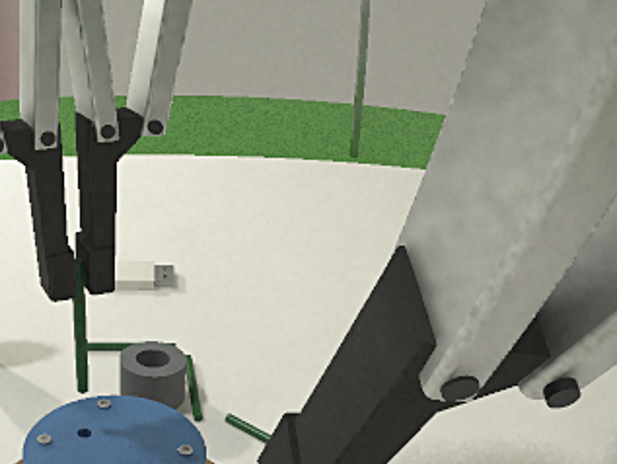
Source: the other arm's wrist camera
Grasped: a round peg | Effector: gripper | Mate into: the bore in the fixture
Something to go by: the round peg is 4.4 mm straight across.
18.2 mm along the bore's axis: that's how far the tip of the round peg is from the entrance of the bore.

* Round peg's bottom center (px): x=82, y=390
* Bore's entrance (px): x=84, y=432
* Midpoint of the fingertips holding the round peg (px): x=76, y=287
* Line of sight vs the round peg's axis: 56°
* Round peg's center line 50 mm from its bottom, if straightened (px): x=77, y=263
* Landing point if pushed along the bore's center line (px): x=84, y=430
